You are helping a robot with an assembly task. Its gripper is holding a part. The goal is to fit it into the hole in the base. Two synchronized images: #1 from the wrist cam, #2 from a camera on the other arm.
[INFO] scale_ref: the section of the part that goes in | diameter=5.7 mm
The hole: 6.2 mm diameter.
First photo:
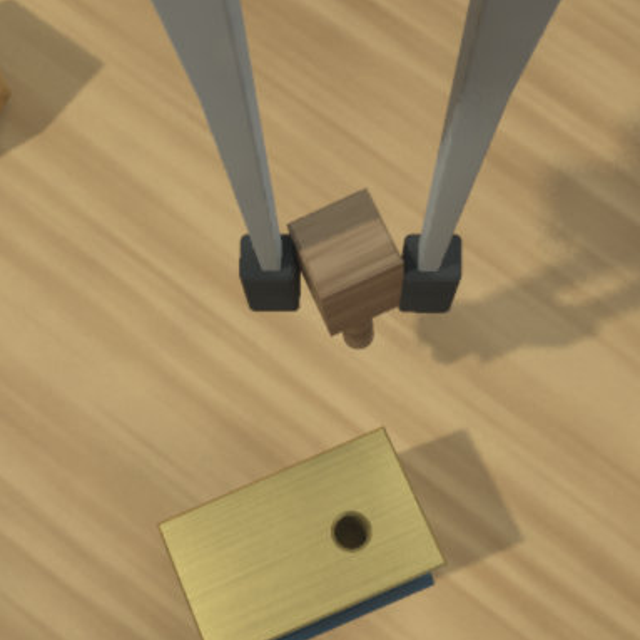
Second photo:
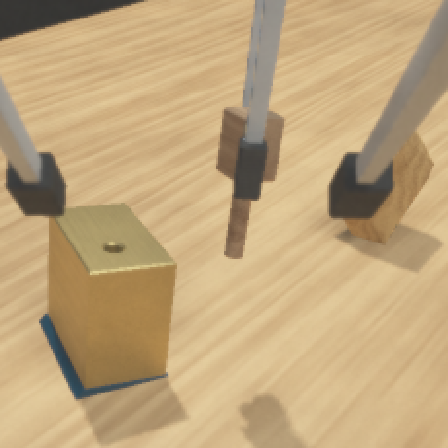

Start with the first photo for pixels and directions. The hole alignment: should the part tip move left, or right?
Left

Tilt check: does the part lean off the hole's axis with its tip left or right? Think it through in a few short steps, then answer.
Tip at x=358, y=335
30 mm back along its center line: x=349, y=275
If it were straight, that would be at x=362, y=274
The difference has a component of 12.8 px left
At about 6.63 px/mm, that's 12.8 / 6.63 = 1.9 mm
Its back end leans asin(1.9 / 30) = 4° that way, so its tip points right
Answer: Right

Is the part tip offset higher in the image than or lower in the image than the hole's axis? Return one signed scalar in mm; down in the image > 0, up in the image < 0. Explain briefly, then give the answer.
Tip at x=358, y=335, hole at x=351, y=531
Gap along the axis ≈ 1.5 mm
Pushed straight in, it lands at x=358, y=337
Its miss has a component of 193.9 px up in the image
Scale that way ≈ 5.38 px/mm
Offset = 193.9 / 5.38 = 36.0 mm
Answer: -36.0
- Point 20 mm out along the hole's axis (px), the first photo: x=352, y=521
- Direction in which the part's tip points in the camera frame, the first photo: [0.14, 0.20, 0.97]
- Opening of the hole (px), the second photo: x=113, y=247
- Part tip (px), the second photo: x=233, y=255
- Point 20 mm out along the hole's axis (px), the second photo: x=117, y=185
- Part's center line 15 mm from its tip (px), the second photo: x=240, y=208
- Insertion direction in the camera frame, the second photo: [-0.07, 0.85, 0.52]
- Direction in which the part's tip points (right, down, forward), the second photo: [-0.07, 0.88, 0.47]
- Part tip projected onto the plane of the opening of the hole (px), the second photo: x=232, y=259
